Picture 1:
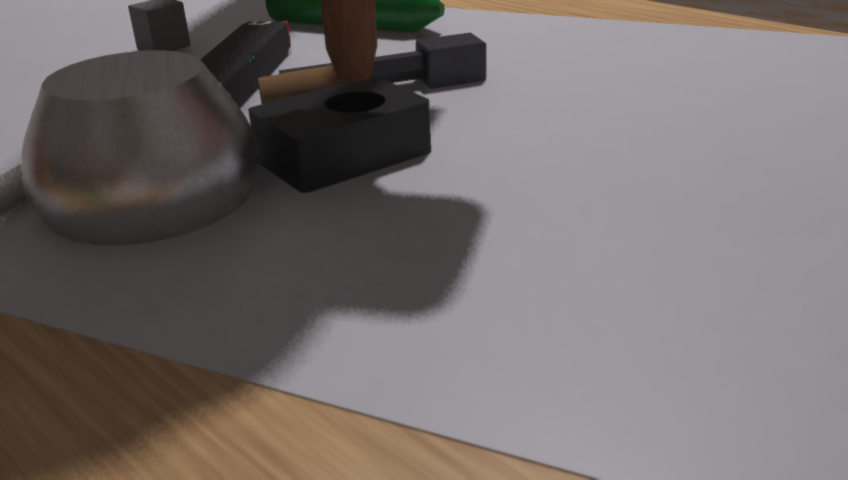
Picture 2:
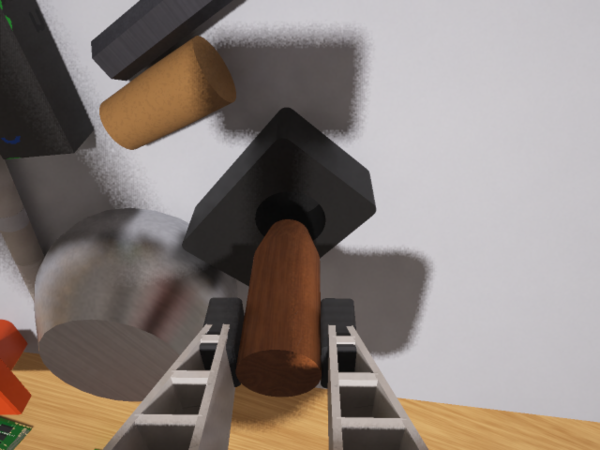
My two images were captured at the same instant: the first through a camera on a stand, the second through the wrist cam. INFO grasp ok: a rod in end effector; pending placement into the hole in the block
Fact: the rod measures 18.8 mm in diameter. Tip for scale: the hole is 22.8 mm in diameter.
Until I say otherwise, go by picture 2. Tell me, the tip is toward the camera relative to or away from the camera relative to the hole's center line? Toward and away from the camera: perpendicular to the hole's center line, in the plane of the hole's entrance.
Toward
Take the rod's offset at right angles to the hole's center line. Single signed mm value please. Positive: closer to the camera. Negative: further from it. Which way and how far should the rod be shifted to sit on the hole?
-2
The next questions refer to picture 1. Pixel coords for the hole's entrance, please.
(355, 101)
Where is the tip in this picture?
(354, 76)
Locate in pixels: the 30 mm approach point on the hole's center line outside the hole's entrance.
(348, 20)
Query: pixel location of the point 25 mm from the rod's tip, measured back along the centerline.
(348, 7)
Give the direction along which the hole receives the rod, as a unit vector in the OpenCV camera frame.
[0.04, 0.87, 0.49]
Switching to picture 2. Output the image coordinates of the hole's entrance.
(290, 220)
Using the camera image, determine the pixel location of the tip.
(288, 235)
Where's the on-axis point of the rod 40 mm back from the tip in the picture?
(280, 347)
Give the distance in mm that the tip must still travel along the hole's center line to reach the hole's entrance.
9 mm
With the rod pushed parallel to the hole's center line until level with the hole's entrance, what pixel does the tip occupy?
(290, 216)
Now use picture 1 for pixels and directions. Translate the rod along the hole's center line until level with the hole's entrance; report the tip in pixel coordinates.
(356, 100)
